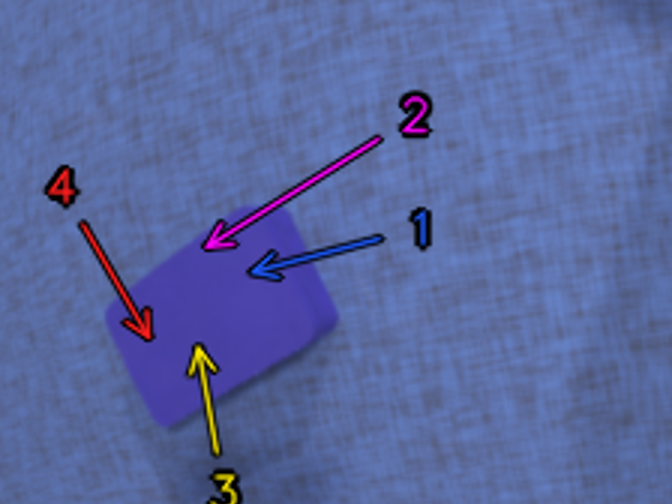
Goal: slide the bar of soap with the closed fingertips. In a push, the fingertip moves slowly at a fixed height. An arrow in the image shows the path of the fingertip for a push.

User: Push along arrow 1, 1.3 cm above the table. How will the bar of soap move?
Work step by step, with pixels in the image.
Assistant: The push goes from (380, 238) to (252, 271).
In the image, it goes mostly left.
The center of mass is at (215, 317).
The push's line passes above the center of mass.
Pushing left, above the center of mass, turns it counterclockwise.
Answer: It slides, and turns counterclockwise by about 10° (seen from above).
